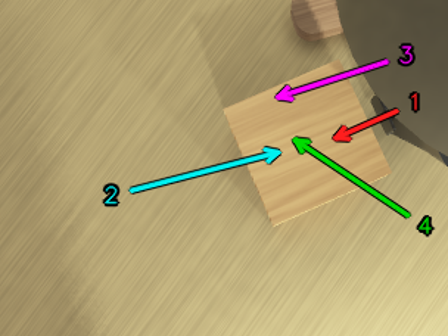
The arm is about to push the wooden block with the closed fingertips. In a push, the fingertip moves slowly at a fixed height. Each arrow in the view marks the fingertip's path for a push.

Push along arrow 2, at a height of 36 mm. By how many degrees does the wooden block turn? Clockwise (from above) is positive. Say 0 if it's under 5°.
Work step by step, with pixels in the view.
The push goes from (131, 190) to (278, 152).
In the view, it goes mostly right.
The center of mass is at (304, 148). Projected to the push's height, it's at (305, 143).
The push's line passes through the center of mass.
Pushing right, through the center of mass, slides it with almost no turn.
Answer: 0
